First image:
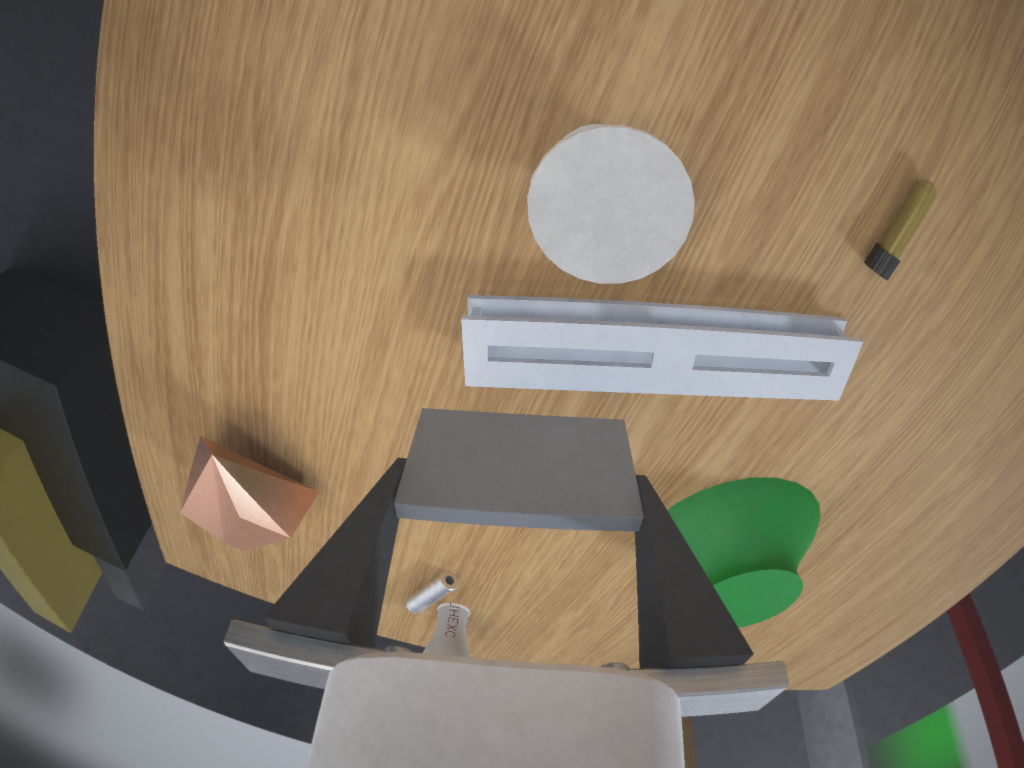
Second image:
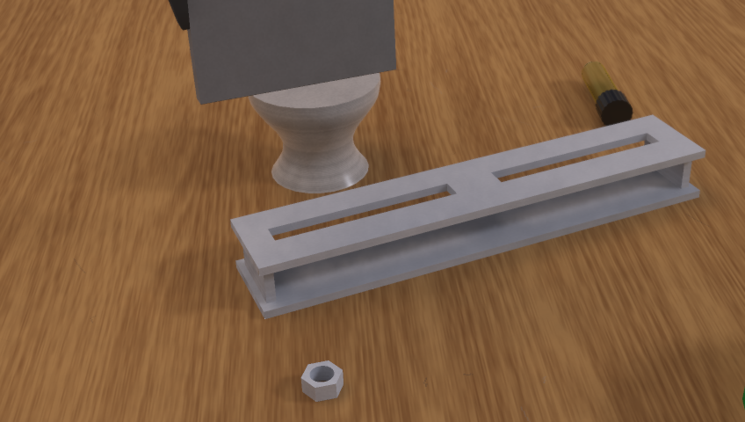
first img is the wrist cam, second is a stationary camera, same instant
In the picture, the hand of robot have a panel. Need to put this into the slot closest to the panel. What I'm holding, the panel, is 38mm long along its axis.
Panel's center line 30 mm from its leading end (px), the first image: (519, 496)
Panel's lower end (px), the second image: (298, 84)
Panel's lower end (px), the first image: (522, 420)
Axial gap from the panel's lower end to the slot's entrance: 42.6 mm
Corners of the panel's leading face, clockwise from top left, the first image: (422, 407), (624, 419), (621, 433), (423, 421)
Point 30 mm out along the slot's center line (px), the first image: (573, 412)
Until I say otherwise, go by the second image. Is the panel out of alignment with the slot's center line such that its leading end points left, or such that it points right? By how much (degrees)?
0°
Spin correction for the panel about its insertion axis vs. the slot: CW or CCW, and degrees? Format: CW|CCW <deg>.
CCW 2
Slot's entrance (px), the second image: (364, 211)
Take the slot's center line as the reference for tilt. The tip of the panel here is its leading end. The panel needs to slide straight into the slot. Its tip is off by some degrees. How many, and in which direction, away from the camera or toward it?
5 degrees, toward the camera.
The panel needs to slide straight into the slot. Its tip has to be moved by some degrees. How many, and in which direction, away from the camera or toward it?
5 degrees, away from the camera.
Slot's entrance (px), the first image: (570, 356)
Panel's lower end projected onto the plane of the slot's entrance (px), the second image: (309, 212)
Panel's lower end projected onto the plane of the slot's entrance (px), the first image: (528, 339)
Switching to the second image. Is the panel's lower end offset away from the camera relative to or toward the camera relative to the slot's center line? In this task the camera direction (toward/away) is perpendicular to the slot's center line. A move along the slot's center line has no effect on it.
Away
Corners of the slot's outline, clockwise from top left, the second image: (267, 229), (447, 183), (457, 193), (274, 240)
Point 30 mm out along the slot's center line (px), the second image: (359, 122)
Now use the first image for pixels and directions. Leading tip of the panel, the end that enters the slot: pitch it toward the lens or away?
Toward the lens
